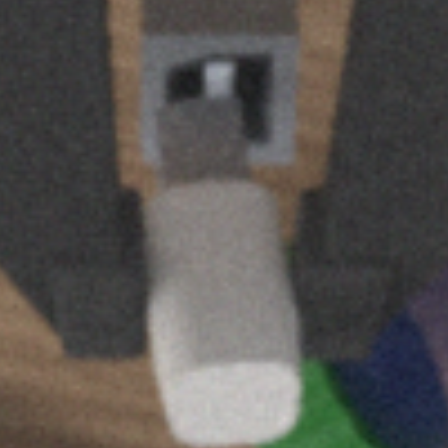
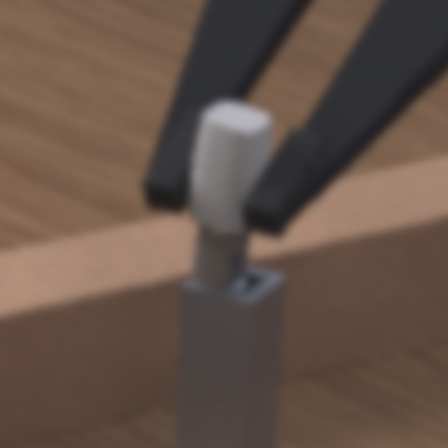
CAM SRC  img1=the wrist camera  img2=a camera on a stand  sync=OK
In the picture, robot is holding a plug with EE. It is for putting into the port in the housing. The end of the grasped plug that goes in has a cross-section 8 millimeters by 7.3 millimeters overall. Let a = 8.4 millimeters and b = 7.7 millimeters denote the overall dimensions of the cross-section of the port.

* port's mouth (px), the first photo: (218, 100)
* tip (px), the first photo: (195, 130)
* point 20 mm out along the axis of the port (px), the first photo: (222, 260)
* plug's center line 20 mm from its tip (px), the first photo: (218, 295)
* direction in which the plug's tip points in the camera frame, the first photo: [-0.09, -0.77, 0.63]
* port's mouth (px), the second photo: (234, 280)
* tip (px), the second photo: (216, 280)
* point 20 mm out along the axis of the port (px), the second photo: (239, 175)
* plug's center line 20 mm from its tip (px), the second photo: (229, 178)
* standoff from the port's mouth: 1 mm
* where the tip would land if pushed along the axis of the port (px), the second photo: (216, 283)
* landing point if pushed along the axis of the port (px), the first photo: (195, 126)
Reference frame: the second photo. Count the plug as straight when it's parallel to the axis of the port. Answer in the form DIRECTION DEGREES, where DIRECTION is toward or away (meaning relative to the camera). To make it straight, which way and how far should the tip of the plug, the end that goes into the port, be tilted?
toward 4
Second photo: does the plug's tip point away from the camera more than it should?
yes
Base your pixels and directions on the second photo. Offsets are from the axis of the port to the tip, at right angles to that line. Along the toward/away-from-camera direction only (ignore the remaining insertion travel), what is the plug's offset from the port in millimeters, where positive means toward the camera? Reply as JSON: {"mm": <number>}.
{"mm": 2}
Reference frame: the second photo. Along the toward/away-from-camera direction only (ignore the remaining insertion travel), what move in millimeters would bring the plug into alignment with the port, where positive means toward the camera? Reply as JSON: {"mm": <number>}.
{"mm": -2}
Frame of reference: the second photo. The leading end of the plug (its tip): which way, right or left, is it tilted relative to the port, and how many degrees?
Left, 4°
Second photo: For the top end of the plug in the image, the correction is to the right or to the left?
left
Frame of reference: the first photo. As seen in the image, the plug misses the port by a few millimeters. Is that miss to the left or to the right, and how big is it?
To the left, 2 mm
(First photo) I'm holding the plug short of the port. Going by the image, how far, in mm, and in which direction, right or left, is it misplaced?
2 mm, left
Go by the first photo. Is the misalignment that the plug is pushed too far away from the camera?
Yes
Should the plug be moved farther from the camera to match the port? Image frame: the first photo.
No
